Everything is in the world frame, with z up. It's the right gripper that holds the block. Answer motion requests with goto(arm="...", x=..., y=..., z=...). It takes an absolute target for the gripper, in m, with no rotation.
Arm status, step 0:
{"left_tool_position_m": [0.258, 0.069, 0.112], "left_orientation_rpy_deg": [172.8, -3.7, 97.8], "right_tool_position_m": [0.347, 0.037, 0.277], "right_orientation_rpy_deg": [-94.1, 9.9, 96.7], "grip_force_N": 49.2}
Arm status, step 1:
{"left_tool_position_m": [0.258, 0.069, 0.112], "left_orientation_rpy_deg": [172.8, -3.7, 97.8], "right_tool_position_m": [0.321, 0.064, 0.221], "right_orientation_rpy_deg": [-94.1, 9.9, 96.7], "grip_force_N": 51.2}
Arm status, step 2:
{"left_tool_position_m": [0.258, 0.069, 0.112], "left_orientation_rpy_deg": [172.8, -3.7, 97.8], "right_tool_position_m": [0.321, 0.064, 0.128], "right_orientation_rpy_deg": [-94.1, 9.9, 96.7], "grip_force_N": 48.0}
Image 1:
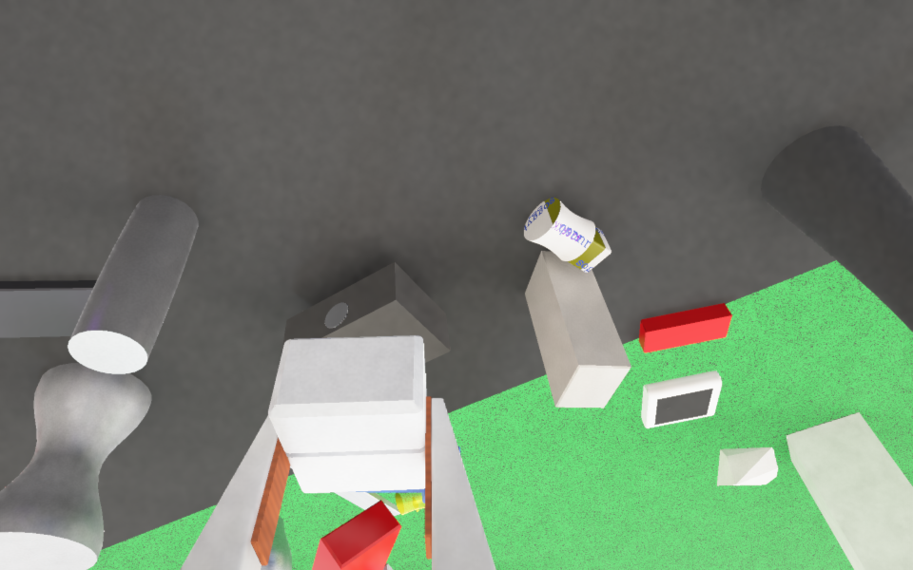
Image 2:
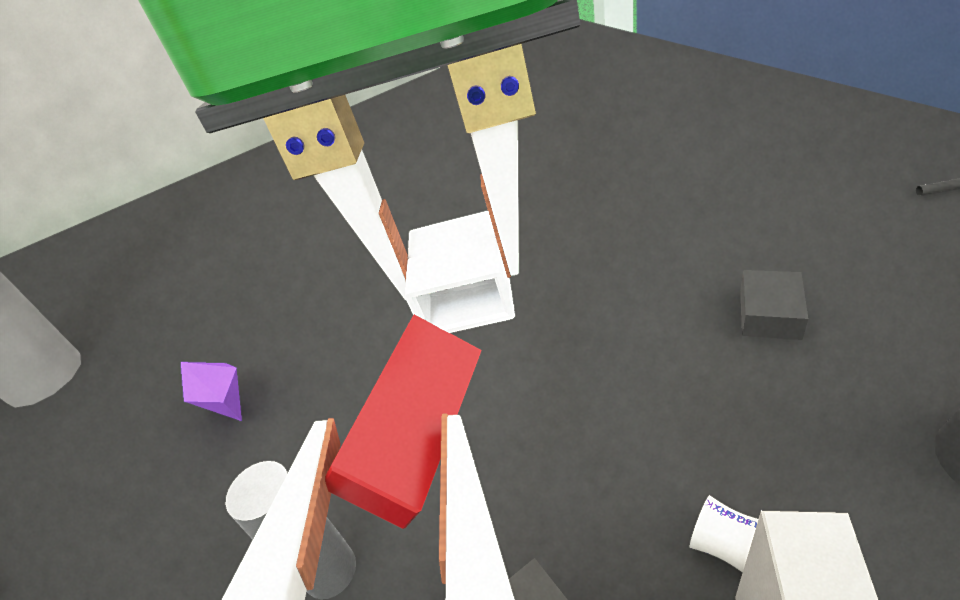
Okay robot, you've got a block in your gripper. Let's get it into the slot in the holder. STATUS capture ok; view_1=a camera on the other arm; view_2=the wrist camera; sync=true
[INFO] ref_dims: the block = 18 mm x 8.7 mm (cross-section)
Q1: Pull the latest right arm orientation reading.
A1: [-94.1, 9.9, 96.7]
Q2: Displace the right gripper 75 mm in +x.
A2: goto(arm="right", x=0.396, y=0.064, z=0.128)
